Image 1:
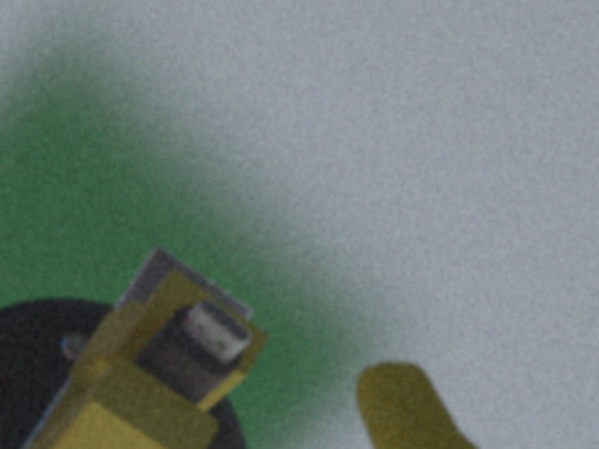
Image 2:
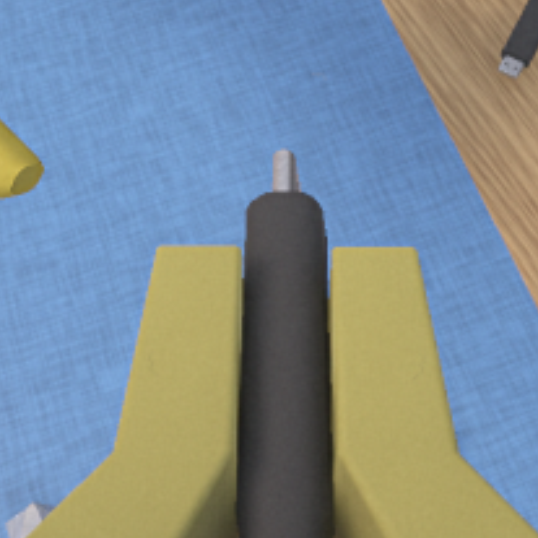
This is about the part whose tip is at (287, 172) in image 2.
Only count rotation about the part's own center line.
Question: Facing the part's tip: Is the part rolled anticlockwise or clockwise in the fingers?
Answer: clockwise
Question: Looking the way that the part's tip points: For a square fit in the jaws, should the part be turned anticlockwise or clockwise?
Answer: clockwise
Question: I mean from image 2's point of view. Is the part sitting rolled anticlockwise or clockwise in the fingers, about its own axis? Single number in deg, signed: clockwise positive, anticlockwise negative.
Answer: -7
